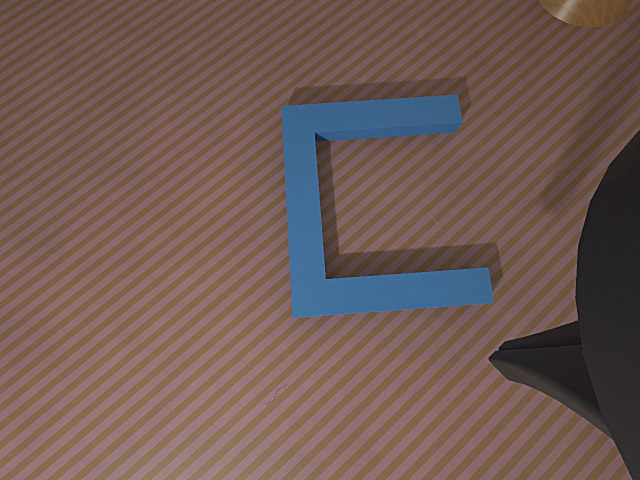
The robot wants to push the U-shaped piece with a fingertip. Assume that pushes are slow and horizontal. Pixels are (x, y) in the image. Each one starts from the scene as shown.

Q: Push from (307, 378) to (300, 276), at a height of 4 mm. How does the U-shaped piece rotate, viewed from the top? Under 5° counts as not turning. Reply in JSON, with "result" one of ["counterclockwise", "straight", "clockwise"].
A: {"result": "clockwise"}

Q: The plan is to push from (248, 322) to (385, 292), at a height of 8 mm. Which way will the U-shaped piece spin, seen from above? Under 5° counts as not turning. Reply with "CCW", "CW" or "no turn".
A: CCW

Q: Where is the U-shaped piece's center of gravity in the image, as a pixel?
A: (357, 202)
